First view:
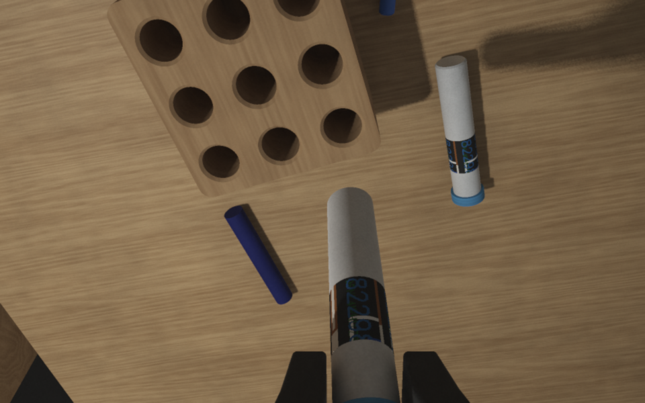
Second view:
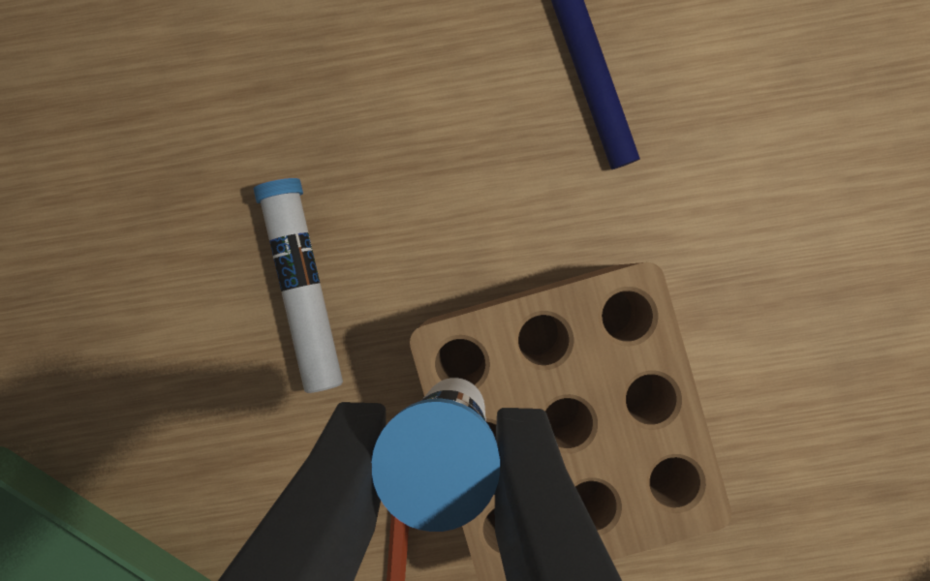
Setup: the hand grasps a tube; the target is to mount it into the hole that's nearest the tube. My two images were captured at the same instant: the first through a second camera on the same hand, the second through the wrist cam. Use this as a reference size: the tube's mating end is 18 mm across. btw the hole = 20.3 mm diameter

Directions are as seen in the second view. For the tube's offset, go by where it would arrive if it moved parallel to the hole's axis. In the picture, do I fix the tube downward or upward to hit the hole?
Fix it upward in the picture.
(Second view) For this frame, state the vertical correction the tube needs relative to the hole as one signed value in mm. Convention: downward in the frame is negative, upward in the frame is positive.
+4.0 mm
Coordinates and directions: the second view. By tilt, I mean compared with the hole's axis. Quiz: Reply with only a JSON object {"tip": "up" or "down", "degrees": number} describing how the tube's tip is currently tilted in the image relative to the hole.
{"tip": "down", "degrees": 4}
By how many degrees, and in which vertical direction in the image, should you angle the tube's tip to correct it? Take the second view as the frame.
4° up
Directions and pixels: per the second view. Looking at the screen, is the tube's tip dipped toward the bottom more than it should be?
Yes
